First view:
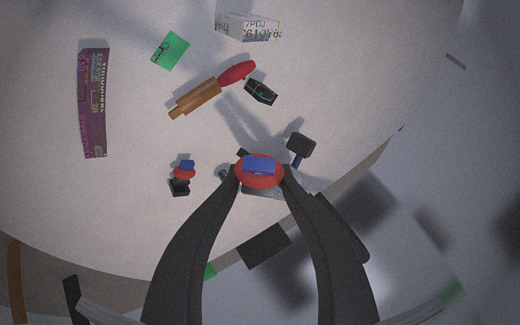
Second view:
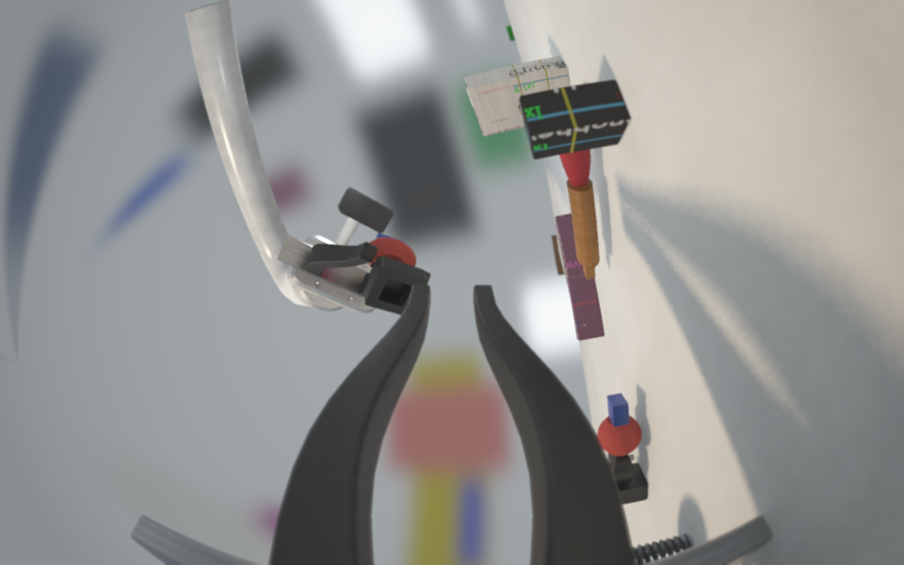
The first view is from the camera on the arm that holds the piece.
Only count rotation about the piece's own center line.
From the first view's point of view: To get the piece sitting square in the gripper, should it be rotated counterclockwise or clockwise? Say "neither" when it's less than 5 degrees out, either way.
Counterclockwise

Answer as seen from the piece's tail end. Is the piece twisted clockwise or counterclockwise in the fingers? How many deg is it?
Clockwise, 8 degrees

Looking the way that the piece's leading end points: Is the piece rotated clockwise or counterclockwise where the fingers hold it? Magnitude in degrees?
Clockwise, 8 degrees

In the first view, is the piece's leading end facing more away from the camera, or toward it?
Away
